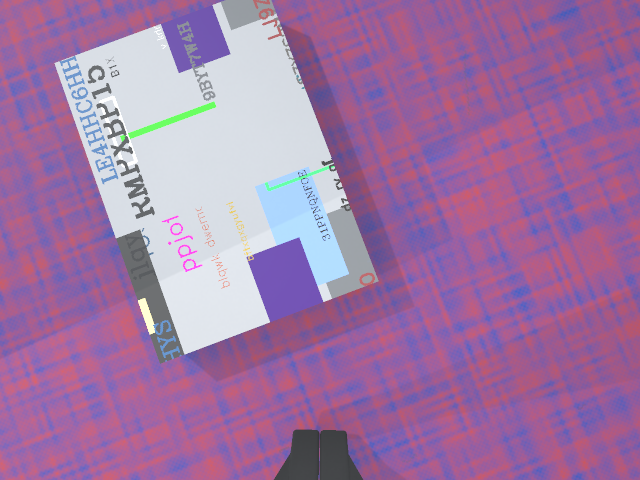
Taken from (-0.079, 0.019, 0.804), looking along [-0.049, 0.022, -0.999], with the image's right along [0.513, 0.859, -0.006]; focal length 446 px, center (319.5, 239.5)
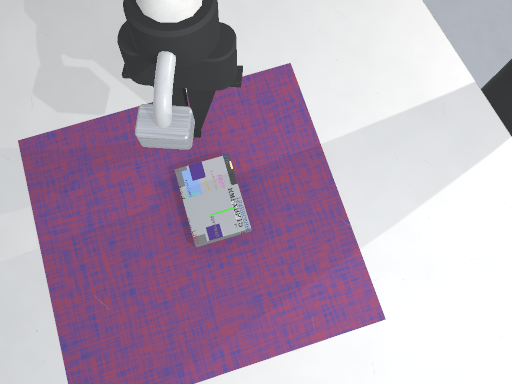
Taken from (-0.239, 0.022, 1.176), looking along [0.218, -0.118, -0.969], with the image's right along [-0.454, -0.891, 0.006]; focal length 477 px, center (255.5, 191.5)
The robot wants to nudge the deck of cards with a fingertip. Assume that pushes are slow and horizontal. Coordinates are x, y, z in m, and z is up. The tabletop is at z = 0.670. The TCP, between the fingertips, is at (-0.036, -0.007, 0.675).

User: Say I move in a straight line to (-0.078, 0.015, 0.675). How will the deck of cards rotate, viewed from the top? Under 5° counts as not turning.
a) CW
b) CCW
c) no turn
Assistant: b

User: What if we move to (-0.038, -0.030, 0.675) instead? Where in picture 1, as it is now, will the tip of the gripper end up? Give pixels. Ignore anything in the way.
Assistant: (246, 478)
